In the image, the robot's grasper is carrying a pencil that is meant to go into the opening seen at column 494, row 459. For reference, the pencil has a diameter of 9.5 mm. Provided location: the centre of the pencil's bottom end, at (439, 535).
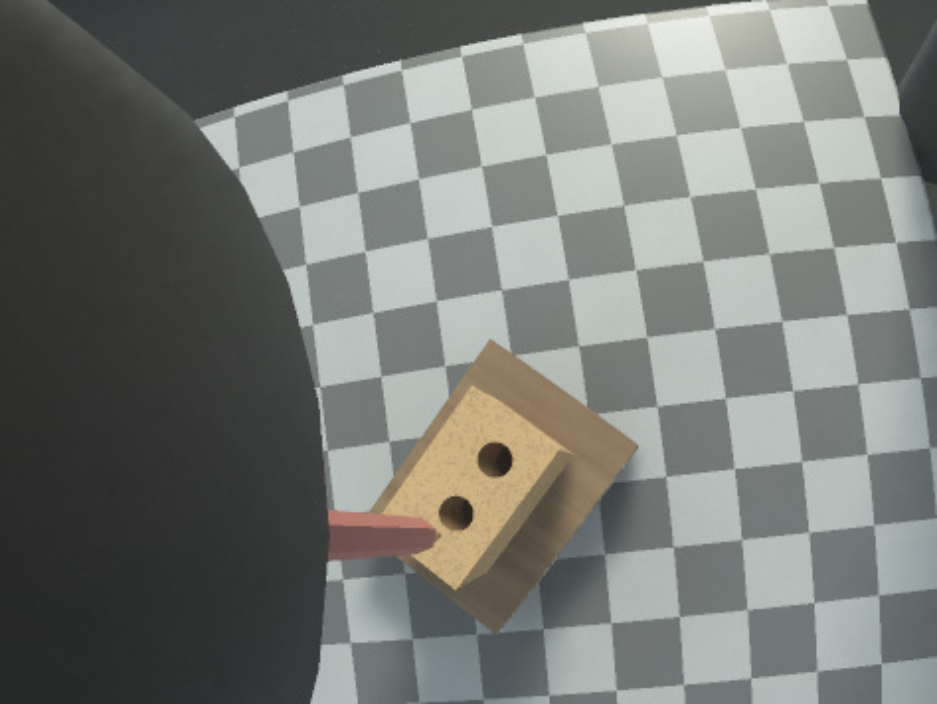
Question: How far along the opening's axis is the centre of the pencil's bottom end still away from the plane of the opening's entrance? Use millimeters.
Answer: Hard to tell when looking along the axis: probably 7 to 34 mm. A look from the side would settle it.
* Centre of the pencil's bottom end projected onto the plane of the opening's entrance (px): (455, 531)
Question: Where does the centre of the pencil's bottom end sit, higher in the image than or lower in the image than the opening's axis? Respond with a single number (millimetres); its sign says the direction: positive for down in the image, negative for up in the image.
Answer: 22
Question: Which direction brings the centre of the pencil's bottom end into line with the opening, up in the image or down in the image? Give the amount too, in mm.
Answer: 22 mm up
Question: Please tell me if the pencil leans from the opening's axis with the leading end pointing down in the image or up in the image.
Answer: Down
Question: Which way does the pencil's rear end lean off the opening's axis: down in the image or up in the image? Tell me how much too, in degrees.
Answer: 4 degrees up
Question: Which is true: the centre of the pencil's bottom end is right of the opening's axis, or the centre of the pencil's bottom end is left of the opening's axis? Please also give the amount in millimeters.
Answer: 12 mm left
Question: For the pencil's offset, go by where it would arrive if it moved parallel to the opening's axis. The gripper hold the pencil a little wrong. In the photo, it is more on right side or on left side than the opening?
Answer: Left side
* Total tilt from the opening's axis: 4 degrees
